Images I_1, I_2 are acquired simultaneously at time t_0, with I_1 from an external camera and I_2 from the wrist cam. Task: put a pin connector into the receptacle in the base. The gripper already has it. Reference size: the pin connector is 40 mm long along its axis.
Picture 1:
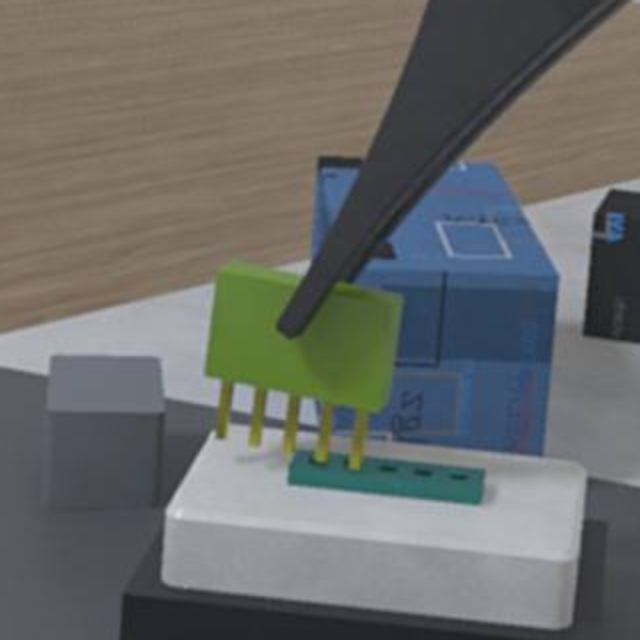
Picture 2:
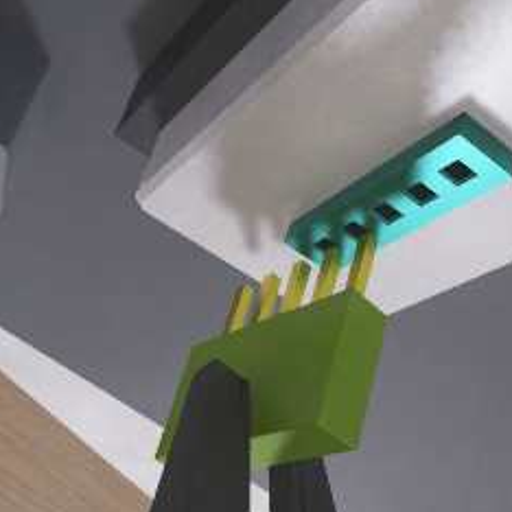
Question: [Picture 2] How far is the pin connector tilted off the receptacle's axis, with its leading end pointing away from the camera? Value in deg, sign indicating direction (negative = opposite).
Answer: +3
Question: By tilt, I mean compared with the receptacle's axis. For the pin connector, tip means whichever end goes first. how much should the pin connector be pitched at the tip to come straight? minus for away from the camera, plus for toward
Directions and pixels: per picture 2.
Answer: +3°
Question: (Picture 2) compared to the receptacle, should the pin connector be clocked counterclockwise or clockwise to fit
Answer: counterclockwise
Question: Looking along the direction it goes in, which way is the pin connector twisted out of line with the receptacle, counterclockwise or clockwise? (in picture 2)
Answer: It's twisted 9° clockwise out of line.
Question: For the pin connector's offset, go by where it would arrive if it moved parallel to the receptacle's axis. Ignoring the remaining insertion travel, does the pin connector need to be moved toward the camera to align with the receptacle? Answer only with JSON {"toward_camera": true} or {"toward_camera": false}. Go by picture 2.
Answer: {"toward_camera": true}
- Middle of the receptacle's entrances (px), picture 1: [388, 468]
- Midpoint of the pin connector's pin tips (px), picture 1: [287, 452]
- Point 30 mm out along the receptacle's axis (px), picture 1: [398, 339]
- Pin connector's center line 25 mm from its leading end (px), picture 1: [302, 345]
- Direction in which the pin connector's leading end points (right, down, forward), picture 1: [-0.14, 0.98, 0.12]
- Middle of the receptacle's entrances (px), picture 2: [386, 214]
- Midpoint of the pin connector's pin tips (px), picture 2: [302, 265]
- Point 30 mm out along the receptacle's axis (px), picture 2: [344, 372]
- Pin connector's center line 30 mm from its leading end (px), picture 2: [261, 404]
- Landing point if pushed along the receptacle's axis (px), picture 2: [304, 260]
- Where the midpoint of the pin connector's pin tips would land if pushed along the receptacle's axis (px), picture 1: [287, 457]
